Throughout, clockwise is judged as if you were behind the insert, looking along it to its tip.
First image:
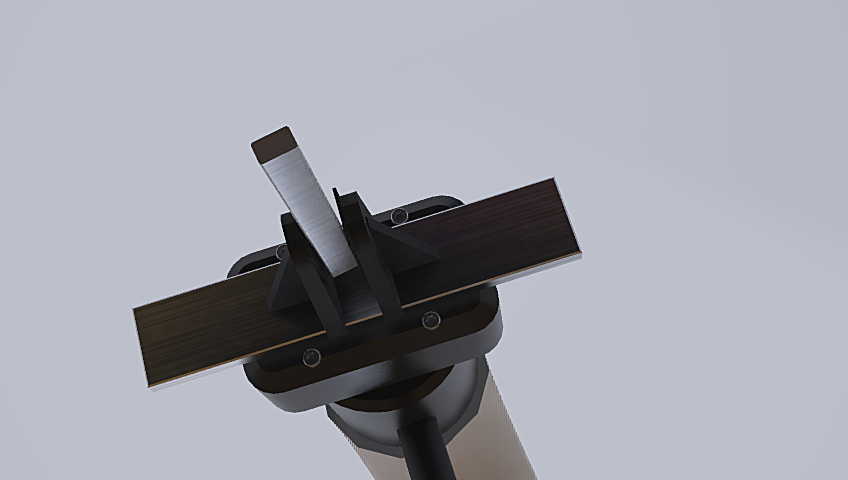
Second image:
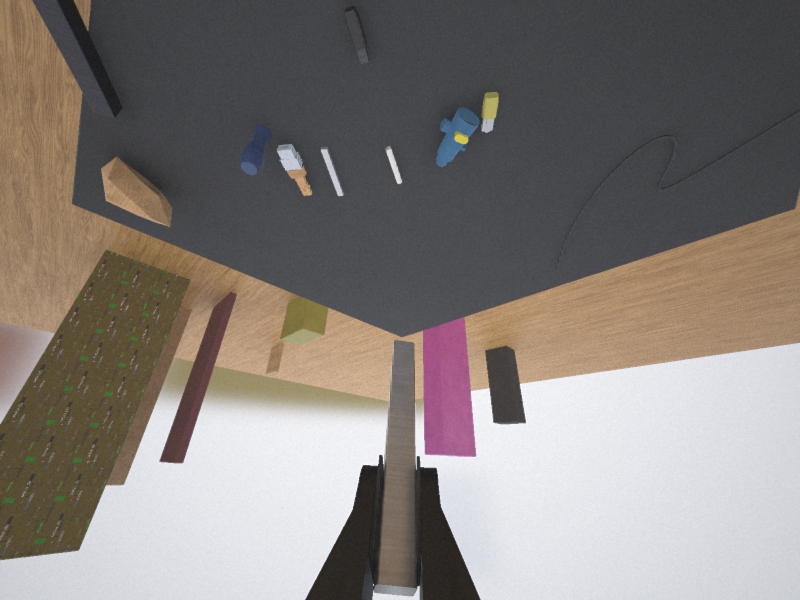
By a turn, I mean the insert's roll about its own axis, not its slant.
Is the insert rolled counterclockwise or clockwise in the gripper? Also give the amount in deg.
Clockwise, 10°
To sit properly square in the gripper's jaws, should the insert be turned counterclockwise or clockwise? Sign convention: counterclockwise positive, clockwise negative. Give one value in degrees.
10
